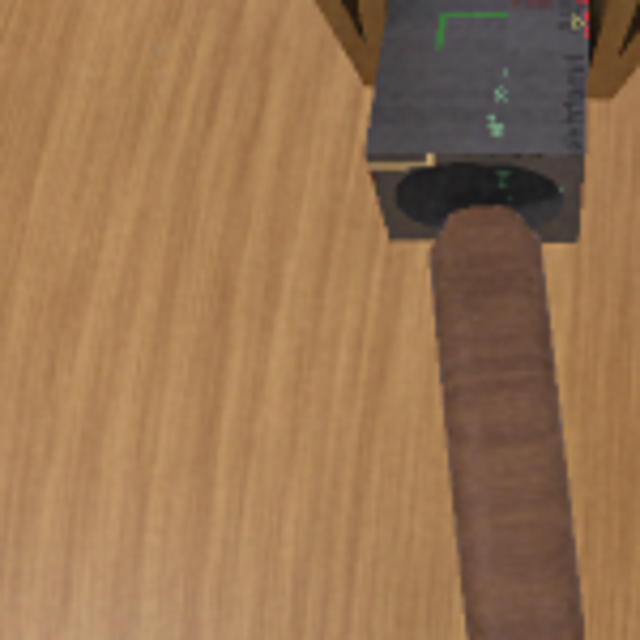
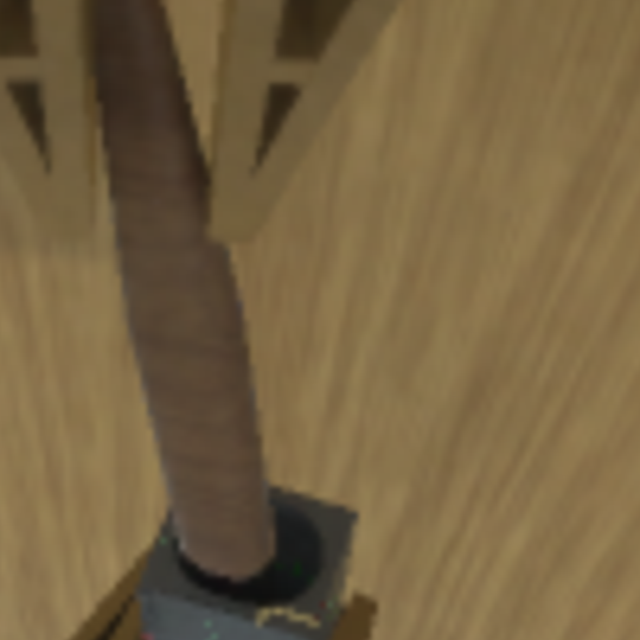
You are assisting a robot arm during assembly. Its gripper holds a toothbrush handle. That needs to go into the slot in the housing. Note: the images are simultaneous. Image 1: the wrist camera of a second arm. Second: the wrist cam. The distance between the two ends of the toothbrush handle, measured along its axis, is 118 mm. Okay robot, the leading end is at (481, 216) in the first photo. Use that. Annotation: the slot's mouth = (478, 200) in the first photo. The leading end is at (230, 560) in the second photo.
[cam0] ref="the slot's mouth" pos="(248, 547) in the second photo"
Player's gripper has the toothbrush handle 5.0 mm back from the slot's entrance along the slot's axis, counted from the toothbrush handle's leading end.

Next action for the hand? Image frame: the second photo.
Tilt the toothbrush handle's tail end 6 degrees right and 10 degrees to the near side, pivoting on its leading end. Roll it 3 degrees counterclockwise, as seen from its tail end. Move the toothbrush handle 4.1 mm to the far side. Then push it straight in.

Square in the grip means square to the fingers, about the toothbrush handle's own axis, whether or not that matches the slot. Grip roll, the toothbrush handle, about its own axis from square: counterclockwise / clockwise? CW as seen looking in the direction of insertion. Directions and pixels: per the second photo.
clockwise

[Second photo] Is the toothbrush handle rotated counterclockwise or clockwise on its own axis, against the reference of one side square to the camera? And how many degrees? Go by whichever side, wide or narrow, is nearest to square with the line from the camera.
clockwise, 31 degrees
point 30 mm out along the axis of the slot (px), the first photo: (461, 442)
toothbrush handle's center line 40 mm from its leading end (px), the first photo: (519, 577)
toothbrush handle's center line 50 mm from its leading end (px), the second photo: (179, 287)
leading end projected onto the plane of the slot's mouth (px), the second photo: (230, 575)
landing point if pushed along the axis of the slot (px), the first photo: (484, 179)

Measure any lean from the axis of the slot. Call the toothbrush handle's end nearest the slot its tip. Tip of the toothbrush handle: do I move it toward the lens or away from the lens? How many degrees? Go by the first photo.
Away from the lens, 7°

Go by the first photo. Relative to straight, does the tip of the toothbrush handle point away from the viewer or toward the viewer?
toward

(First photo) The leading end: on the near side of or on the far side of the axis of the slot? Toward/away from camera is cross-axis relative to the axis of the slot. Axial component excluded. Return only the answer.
near side

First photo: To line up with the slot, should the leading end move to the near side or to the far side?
far side
